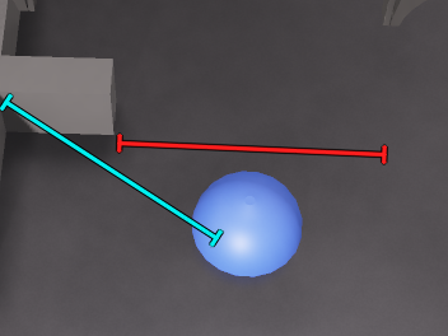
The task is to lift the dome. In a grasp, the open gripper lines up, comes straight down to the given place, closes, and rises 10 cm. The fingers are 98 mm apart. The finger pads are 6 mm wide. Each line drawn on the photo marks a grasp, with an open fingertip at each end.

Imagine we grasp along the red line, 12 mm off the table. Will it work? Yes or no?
No
